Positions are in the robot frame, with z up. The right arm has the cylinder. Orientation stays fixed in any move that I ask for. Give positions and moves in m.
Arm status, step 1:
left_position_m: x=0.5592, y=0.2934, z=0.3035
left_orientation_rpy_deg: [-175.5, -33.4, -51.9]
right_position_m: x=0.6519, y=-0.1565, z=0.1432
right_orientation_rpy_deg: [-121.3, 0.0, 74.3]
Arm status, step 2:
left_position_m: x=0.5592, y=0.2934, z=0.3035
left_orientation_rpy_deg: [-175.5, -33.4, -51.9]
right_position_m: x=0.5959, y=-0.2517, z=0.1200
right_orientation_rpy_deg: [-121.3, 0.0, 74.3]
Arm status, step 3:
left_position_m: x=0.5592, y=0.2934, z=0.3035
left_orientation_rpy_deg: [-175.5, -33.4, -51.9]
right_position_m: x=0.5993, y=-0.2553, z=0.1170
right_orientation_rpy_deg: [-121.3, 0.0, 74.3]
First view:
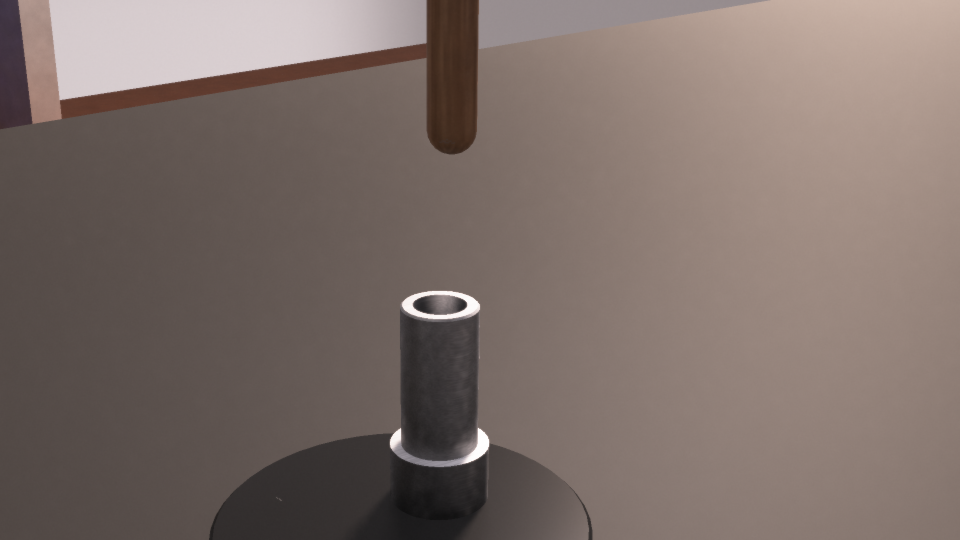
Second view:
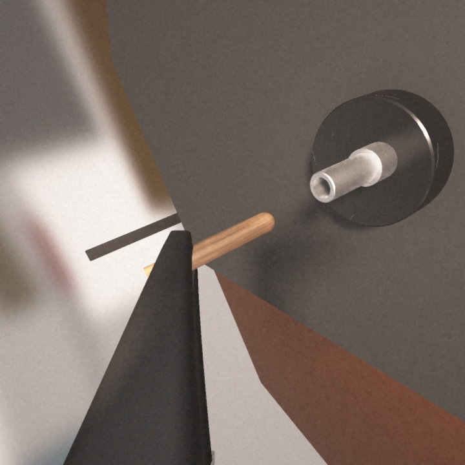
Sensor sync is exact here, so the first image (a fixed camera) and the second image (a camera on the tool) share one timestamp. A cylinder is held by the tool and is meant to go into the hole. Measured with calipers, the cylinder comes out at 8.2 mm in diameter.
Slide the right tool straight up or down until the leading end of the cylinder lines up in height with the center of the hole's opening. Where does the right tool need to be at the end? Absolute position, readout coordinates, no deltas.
x=0.5993, y=-0.2553, z=0.0896
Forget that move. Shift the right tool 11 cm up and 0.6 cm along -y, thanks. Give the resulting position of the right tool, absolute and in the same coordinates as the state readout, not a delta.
x=0.5993, y=-0.2613, z=0.2270
